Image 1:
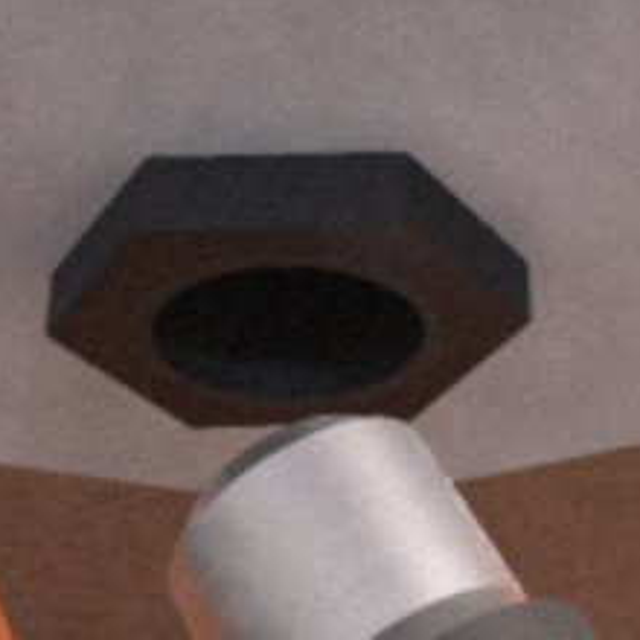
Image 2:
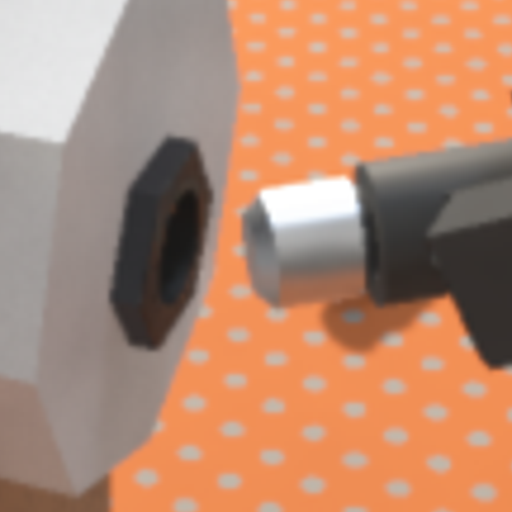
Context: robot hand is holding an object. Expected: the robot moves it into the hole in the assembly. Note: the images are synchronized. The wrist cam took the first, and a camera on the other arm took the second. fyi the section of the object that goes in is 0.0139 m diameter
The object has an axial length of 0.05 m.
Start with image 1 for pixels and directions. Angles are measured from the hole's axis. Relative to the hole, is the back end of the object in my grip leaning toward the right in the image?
Yes

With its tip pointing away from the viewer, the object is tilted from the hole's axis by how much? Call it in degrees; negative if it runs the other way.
7

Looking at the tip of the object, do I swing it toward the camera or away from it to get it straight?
Toward

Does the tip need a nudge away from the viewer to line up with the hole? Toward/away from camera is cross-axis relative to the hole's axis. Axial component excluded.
yes
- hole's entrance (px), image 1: (288,334)
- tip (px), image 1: (279,484)
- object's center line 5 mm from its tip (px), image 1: (328,566)
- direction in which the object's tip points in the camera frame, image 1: [-0.53, -0.61, 0.59]
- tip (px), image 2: (250,254)
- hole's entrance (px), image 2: (179,247)
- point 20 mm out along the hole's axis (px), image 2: (343,280)
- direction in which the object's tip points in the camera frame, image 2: [-0.99, 0.15, 0.01]
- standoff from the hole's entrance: 8.8 mm
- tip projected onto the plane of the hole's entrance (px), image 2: (178,240)
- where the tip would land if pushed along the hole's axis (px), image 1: (284,323)
